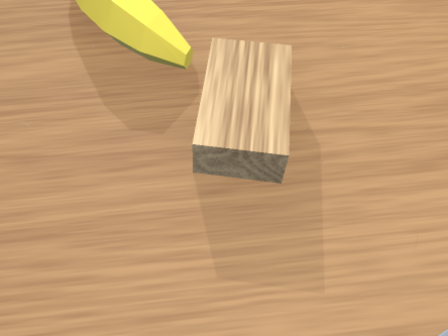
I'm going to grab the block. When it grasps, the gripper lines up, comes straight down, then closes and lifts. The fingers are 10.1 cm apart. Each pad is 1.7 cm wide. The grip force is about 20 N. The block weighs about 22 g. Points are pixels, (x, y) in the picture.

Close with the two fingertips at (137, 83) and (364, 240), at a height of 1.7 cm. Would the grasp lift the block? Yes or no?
No
